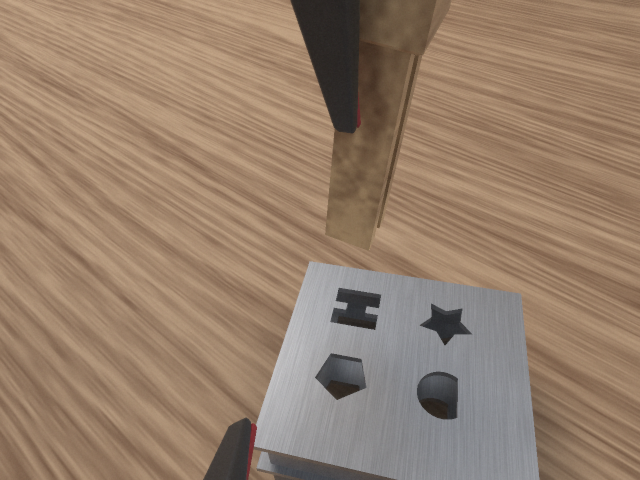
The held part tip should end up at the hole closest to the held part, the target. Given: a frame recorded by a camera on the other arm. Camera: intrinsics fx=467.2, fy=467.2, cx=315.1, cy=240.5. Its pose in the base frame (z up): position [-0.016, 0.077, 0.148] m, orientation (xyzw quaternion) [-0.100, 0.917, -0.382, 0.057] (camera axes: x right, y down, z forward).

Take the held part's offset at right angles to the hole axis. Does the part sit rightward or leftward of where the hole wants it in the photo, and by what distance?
Leftward, 1.5 mm
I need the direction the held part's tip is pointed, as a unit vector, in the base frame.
[0.09, -0.10, -0.99]
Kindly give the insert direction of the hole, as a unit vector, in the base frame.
[0.00, 0.00, -1.00]
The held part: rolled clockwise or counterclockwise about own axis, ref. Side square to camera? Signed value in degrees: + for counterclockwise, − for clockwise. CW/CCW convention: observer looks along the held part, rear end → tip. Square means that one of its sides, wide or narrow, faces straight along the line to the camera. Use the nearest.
-14
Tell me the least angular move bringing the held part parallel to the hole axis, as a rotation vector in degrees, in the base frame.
[6, 5, 0]
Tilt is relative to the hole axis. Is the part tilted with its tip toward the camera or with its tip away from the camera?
It's tilted 6° with its tip away from the camera.
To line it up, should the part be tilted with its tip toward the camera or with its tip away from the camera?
Tilt it 6° with its tip toward the camera.
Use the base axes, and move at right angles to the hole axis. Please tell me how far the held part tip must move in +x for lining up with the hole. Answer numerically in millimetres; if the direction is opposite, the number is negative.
-1.7
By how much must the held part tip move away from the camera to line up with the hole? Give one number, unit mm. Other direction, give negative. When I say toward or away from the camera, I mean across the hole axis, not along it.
-1.6
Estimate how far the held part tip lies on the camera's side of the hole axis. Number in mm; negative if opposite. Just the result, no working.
-1.6
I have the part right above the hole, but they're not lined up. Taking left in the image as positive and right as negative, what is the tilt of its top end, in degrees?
-5°
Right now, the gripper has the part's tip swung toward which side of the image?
Left
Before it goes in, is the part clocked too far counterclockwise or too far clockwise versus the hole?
clockwise
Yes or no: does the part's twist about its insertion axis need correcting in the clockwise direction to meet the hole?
No
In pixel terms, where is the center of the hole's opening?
(356, 307)
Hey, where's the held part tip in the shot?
(355, 226)
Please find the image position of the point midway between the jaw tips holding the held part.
(366, 100)
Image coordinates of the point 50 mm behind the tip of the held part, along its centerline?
(383, 52)
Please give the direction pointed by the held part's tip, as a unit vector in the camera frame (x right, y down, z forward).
[-0.04, 0.62, 0.78]
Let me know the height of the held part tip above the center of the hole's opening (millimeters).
33.6 mm
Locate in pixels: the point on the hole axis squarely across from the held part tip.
(360, 230)
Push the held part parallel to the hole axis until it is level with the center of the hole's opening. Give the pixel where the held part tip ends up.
(351, 303)
